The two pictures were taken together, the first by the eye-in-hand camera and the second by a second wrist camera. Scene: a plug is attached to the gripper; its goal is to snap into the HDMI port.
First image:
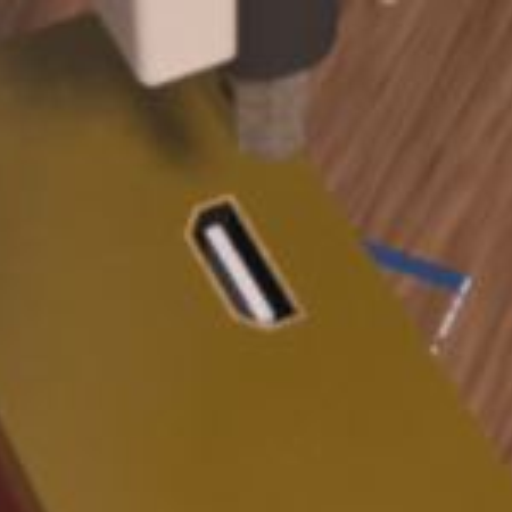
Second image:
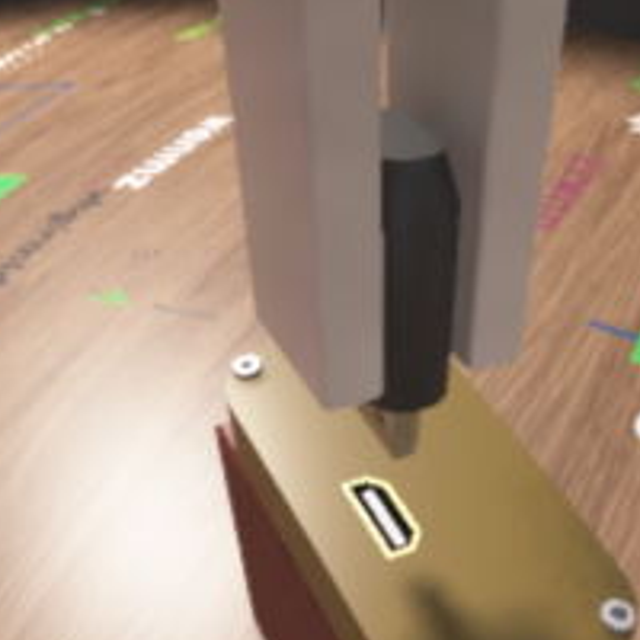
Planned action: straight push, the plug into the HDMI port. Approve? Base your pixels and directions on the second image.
Yes. It's lined up and straight, so guide it straight in.
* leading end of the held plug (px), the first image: [236, 100]
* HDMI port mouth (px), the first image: [238, 265]
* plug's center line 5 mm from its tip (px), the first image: [236, 42]
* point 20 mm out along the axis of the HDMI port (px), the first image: [238, 69]
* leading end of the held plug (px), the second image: [385, 422]
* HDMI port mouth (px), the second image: [384, 513]
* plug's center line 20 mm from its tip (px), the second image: [385, 293]
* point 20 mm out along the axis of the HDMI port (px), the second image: [384, 406]
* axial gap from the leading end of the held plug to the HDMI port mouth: 17.3 mm
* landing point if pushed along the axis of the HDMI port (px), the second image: [385, 513]
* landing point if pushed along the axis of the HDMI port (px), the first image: [236, 265]
